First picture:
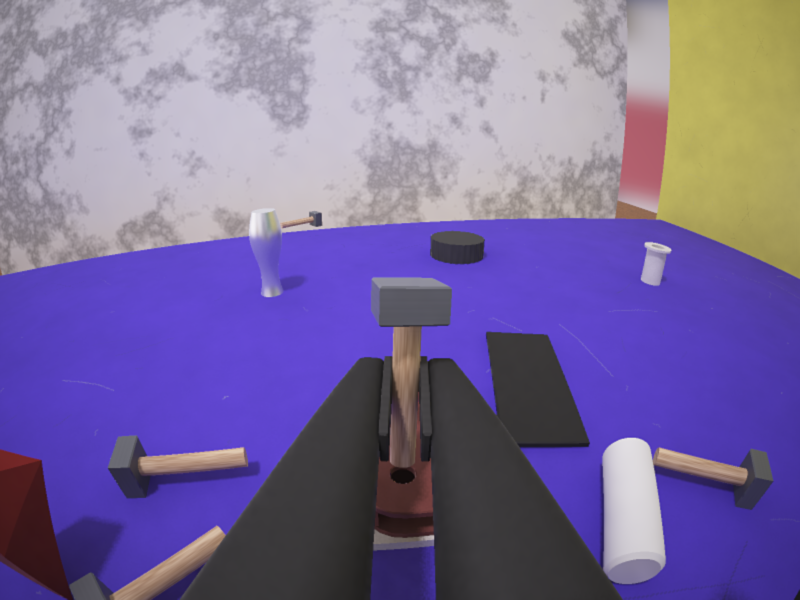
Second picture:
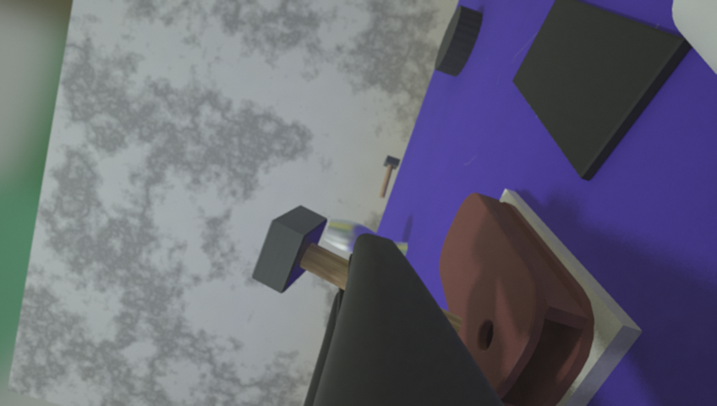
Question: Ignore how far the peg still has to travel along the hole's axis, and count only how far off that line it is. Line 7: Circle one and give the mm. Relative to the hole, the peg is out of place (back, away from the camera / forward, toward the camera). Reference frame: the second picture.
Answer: Forward, toward the camera, 1.3 mm
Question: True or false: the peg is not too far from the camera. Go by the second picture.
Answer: True
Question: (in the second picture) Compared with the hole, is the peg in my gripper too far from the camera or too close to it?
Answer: It's too close to the camera.
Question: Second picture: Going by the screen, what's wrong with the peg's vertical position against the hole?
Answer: It's low
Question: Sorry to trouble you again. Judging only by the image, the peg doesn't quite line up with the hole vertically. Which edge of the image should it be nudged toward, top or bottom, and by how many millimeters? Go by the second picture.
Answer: Top, 1.4 mm
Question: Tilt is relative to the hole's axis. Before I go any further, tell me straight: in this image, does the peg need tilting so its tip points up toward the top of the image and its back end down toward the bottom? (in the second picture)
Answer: Yes
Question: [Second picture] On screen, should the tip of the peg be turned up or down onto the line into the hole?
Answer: up
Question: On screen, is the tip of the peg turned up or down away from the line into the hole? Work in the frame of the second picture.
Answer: down
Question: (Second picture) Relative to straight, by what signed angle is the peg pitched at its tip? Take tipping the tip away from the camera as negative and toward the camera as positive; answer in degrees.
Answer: +10.2°
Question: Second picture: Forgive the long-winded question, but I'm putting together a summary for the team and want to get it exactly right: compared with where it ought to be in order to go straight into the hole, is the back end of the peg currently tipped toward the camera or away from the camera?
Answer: Away
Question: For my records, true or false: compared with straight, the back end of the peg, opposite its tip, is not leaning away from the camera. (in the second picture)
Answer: False
